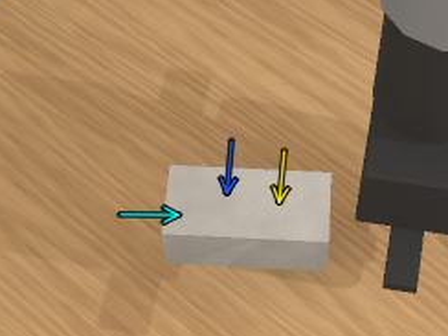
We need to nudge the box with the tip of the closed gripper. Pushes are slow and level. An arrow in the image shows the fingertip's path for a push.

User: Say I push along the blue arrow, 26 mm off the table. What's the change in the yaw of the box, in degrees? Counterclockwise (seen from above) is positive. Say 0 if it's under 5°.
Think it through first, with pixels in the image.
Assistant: The push goes from (231, 140) to (227, 193).
In the image, it goes mostly down.
The center of mass is at (248, 218). Projected to the push's height, it's at (247, 207).
The push's line passes left of the center of mass.
Pushing down, left of the center of mass, turns it counterclockwise.
Answer: 18
